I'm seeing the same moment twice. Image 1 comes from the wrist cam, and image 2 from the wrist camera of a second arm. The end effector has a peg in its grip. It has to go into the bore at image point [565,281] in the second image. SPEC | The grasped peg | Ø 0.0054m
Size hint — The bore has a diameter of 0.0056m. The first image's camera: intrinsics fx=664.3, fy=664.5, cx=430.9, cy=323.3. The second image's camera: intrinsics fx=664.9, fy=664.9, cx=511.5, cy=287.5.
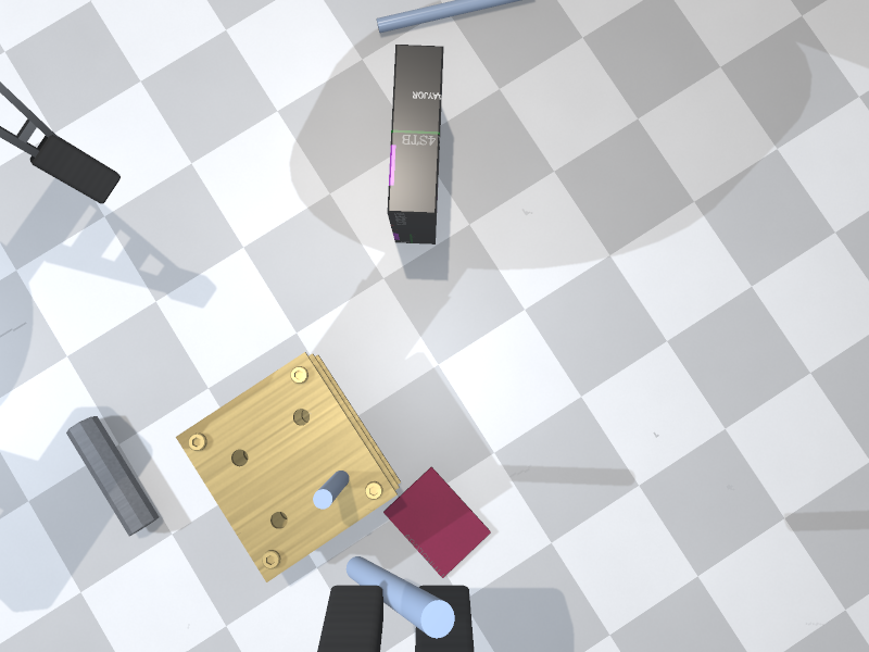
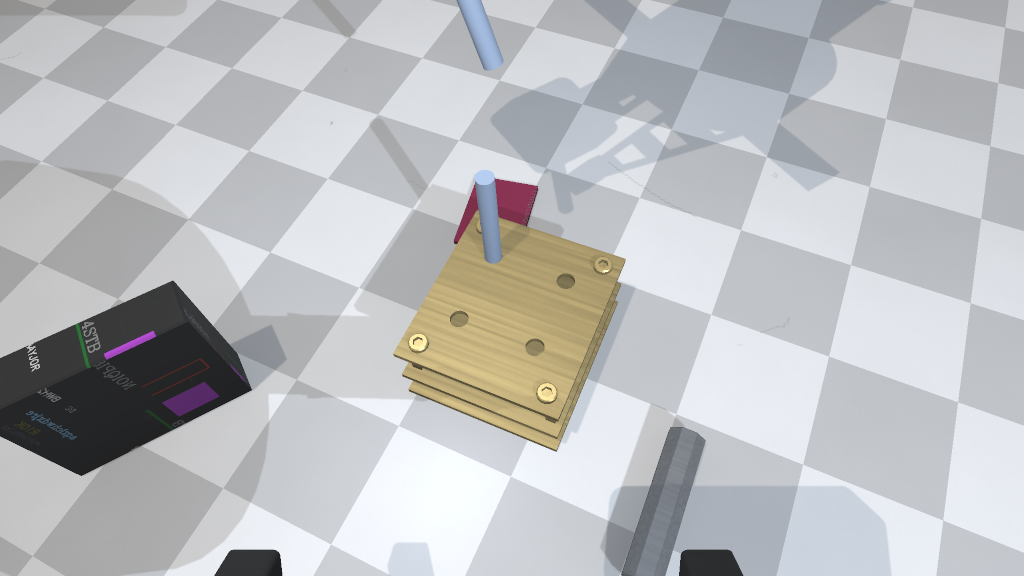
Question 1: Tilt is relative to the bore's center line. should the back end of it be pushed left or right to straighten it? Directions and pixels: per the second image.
right
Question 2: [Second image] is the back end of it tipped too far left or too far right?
left
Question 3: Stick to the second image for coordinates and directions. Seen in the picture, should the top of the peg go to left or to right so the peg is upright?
right
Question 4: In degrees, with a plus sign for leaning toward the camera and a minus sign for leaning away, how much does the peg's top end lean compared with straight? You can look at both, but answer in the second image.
-11°
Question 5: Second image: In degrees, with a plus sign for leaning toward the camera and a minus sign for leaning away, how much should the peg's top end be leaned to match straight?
+11°
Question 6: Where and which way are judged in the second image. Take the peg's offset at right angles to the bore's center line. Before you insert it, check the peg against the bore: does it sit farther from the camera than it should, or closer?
Farther
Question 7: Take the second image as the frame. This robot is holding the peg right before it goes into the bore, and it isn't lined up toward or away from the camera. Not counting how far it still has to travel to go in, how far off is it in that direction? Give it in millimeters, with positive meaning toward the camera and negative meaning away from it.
-26.3 mm
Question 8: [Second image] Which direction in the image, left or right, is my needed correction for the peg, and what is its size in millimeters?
Right, 18.5 mm
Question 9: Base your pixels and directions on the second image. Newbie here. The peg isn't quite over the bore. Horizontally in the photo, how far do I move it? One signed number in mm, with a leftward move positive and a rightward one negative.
-18.5 mm
